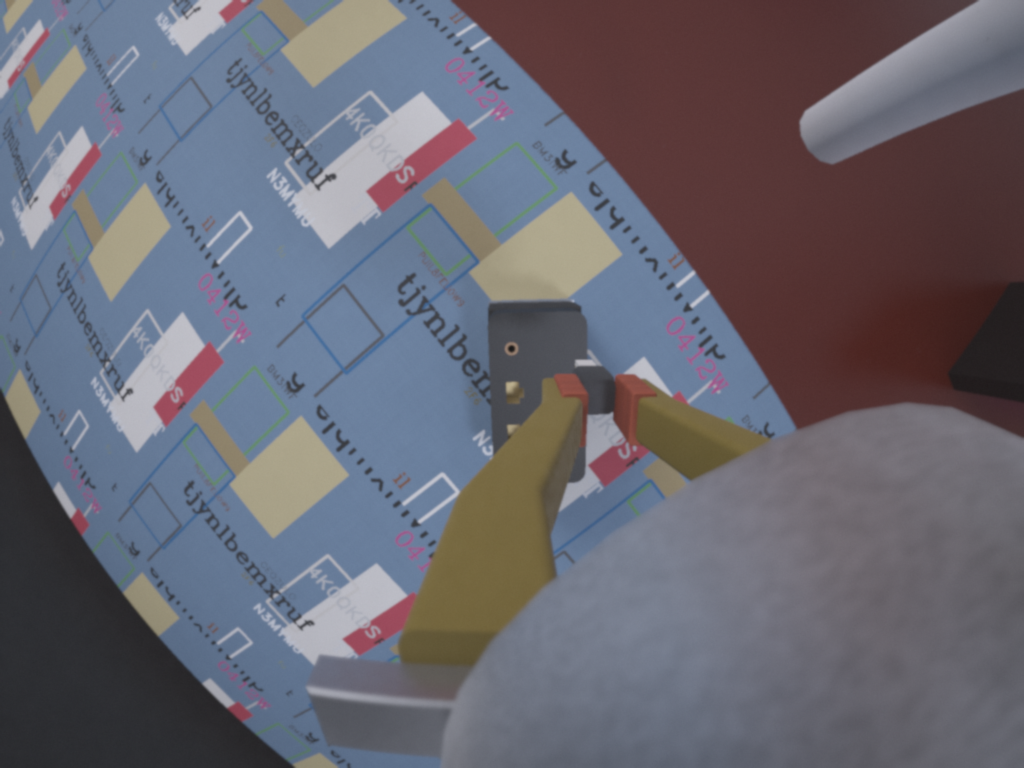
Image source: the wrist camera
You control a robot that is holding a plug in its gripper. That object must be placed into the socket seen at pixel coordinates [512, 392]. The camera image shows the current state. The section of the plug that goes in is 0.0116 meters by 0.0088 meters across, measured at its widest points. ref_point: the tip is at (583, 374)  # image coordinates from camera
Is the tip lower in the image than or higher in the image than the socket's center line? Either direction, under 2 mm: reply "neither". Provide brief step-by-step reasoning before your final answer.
Tip at (583, 374), socket at (512, 392)
Gap along the axis ≈ 78.3 mm
Pushed straight in, it lands at (561, 342)
Its miss has a component of 50.5 px up in the image
Scale that way ≈ 1.79 px/mm
Offset = 50.5 / 1.79 = 28.2 mm
Final answer: higher

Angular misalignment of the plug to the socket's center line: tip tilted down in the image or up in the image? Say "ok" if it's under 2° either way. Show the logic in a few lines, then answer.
Tip at (583, 374)
30 mm back along its center line: (596, 394)
If it were straight, that would be at (596, 394)
The difference has a component of 0.0 px up in the image
At about 2.92 px/mm, that's 0.0 / 2.92 = 0.0 mm
Its tail end leans asin(0.0 / 30) = 0° that way
Final answer: ok
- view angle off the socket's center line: 15°
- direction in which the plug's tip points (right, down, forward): [0.00, -0.23, 0.97]
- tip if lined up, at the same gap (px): (515, 443)
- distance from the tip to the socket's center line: 38.4 mm
